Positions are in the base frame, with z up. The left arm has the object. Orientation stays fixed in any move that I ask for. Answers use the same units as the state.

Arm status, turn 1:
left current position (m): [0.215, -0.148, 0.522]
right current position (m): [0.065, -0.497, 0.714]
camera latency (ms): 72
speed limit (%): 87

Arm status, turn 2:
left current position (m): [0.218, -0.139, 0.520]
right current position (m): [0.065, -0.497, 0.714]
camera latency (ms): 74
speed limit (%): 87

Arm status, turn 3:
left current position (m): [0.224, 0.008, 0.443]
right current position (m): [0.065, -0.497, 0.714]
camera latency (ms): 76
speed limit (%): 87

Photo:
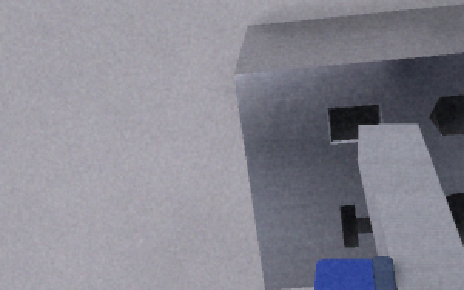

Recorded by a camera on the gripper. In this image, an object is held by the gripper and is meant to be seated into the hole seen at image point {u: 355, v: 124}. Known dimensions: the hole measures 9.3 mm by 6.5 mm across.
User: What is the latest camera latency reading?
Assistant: 76 ms
